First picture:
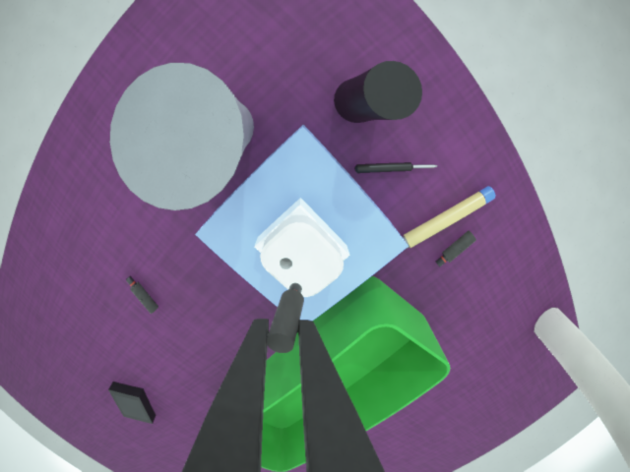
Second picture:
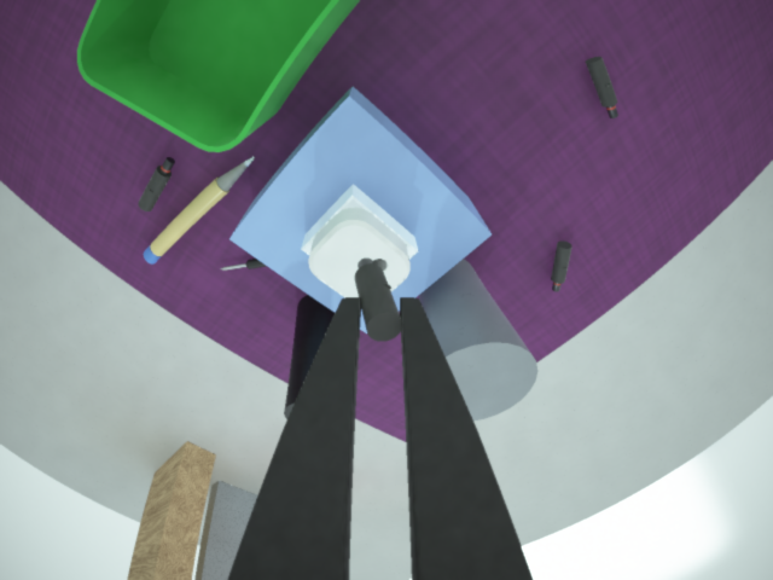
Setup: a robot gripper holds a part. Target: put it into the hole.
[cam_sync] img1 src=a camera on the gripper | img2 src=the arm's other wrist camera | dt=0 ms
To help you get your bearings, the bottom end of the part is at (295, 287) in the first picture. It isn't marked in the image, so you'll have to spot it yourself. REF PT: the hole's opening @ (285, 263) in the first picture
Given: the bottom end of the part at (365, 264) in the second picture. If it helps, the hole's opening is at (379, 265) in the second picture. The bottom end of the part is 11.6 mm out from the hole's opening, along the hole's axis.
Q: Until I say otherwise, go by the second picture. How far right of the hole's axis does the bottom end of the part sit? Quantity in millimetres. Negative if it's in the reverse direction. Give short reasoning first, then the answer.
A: Leading end at (365, 264), hole at (379, 265)
Gap along the axis ≈ 11.6 mm
Pushed straight in, it lands at (365, 250)
Its miss has a component of 13.1 px left
Scale that way ≈ 2.23 px/mm
Offset = 13.1 / 2.23 = 5.9 mm
Final answer: -5.9

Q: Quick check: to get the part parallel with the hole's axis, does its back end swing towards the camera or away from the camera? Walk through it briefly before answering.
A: If it were straight, the part would be seen about 32° from end-on
It's seen about 30° from end-on
Its back end leans 32 - 30 = 2° towards the camera, so its leading end points away from the camera
Final answer: away

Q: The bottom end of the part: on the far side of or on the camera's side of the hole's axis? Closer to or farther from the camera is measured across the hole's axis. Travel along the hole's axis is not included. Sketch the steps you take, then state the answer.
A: The second picture: leading end at (365, 264), hole at (379, 265)
The first picture: leading end at (295, 287), hole at (285, 263)
Let g be the gap along the axis, d the offset away from the second picture's camera, and s the offset to the right in the second picture
s ≈ -5.9 mm
In the second picture it looks -0.8 mm out along the axis: 0.54 g + 0.84 d + 0.03 s = -0.8
In the first picture it looks 12.1 mm out along the axis: 0.47 g - 0.88 d + 0.09 s = 12.1
Solving: g = 11.6 mm, d = -8.2 mm
Final answer: camera's side

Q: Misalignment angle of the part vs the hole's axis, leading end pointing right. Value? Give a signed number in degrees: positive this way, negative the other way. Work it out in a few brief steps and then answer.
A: Leading end at (365, 264)
30 mm back along its center line: (378, 305)
If it were straight, that would be at (366, 310)
The difference has a component of 11.8 px right
At about 2.85 px/mm, that's 11.8 / 2.85 = 4.1 mm
Its back end leans asin(4.1 / 30) = 8° that way, so its leading end points left
Final answer: -8
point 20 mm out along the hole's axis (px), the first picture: (283, 282)
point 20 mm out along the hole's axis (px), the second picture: (381, 291)
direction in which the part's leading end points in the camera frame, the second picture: [-0.19, -0.54, 0.82]
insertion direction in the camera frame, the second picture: [-0.05, -0.59, 0.81]
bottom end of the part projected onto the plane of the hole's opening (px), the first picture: (296, 277)
